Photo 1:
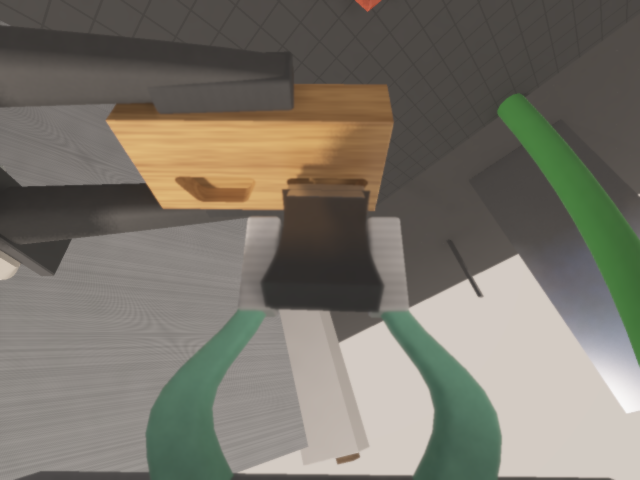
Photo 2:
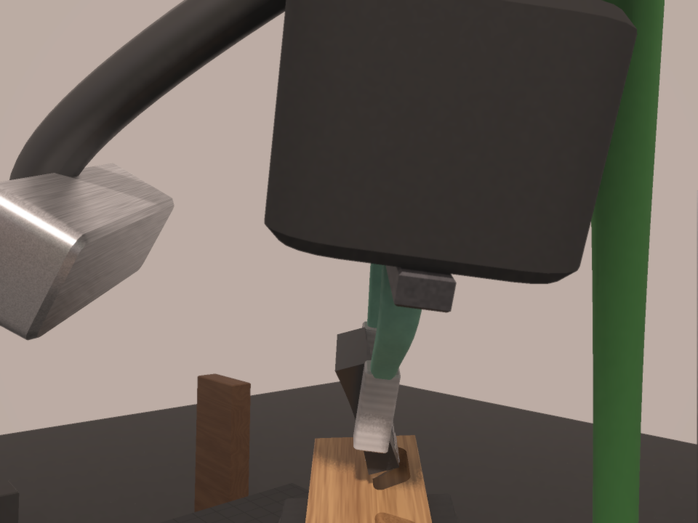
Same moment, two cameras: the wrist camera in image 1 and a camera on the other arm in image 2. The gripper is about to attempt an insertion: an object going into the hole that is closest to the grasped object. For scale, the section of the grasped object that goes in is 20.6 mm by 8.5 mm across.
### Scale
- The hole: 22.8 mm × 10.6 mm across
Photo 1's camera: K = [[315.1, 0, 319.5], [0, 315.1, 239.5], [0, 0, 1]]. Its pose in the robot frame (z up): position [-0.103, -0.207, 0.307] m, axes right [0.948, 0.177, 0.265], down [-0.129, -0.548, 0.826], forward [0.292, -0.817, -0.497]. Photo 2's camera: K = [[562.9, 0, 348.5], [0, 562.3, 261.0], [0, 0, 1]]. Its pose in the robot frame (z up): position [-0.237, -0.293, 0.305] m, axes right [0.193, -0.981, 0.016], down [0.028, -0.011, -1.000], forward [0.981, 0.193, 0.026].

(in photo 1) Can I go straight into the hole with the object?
No. Tilt the object's rear end 14° to the far side, pivoting on its leading end. Move the object 0.9 mm to the far side. Then slide it straight in.
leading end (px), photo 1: [326, 191]
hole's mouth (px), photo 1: [327, 191]
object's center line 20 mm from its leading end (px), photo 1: [324, 237]
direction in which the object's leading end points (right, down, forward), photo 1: [0.04, -0.67, 0.74]
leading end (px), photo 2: [386, 462]
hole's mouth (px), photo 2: [390, 464]
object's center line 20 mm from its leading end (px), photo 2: [368, 403]
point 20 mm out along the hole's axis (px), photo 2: [388, 402]
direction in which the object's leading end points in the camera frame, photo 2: [0.28, 0.92, 0.26]
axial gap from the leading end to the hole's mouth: 0.8 mm
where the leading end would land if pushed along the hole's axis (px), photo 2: [387, 464]
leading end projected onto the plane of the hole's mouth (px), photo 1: [326, 189]
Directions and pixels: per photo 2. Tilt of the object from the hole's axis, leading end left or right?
right
